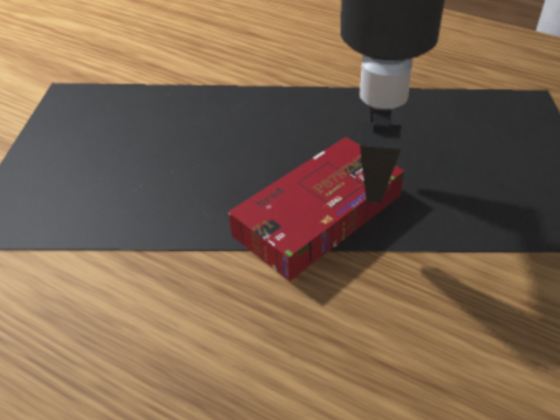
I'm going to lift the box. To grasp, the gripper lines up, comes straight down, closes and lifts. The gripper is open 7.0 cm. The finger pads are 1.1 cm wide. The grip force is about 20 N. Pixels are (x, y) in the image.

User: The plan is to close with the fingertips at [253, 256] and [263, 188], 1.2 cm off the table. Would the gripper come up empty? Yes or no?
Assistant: Yes
